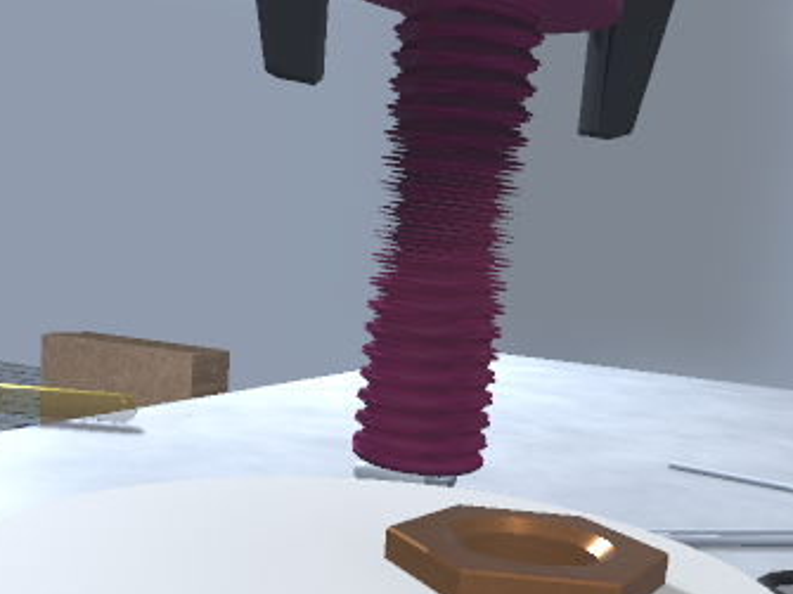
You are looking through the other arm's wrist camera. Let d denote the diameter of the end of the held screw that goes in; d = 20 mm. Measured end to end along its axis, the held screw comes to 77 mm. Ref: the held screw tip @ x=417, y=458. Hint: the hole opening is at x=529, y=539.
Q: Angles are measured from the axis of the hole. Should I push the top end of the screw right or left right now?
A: Left
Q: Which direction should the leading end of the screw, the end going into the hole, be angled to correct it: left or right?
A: right
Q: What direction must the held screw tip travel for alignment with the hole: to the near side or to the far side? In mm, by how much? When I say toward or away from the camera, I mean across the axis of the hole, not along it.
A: near side, 2.9 mm
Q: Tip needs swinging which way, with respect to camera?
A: Toward the camera.
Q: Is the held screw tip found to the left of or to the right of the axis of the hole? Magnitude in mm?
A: left, 17.4 mm
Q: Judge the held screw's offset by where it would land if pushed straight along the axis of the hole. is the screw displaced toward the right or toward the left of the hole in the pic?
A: toward the left
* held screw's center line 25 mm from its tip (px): x=438, y=285
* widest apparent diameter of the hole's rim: 144 px
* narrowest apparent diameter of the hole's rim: 37 px
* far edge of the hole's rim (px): x=527, y=521
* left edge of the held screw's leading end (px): x=356, y=449
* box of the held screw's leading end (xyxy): [355, 442, 478, 476]
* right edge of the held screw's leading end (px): x=479, y=466
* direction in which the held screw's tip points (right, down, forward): [-0.13, 0.96, 0.26]
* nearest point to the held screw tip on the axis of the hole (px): x=537, y=475
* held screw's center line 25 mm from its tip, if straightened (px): x=434, y=284
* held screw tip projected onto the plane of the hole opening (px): x=411, y=521
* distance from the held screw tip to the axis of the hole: 17.7 mm
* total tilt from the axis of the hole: 4 degrees
